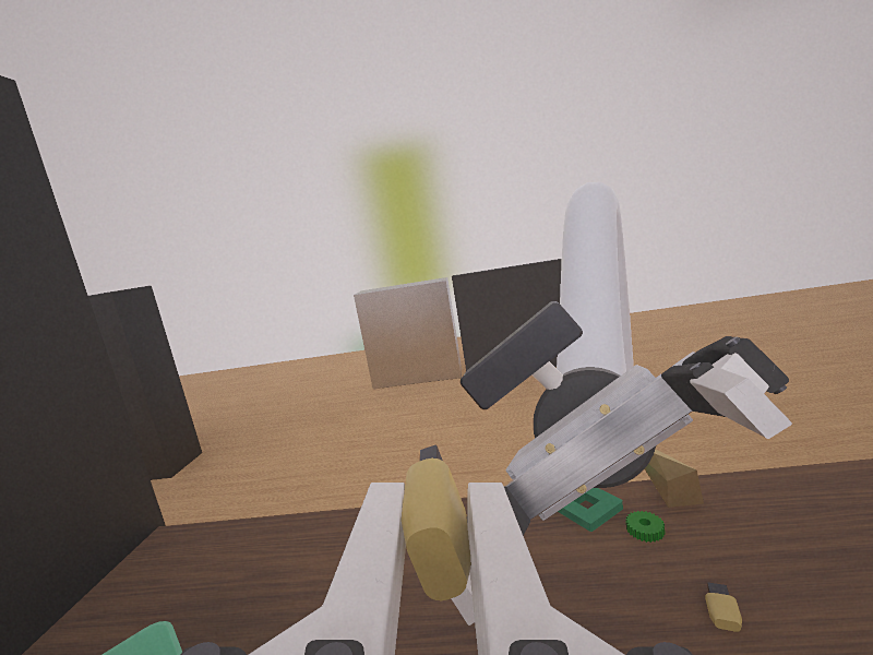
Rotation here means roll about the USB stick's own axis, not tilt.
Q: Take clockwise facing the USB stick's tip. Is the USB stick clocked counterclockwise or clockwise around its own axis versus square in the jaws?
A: clockwise
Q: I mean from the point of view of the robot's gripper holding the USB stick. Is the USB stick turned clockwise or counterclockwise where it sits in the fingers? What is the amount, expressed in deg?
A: 19.8° counterclockwise
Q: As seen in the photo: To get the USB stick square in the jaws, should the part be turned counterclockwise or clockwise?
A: clockwise
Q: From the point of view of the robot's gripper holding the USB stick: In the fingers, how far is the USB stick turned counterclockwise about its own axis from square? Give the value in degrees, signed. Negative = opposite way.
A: 19.8
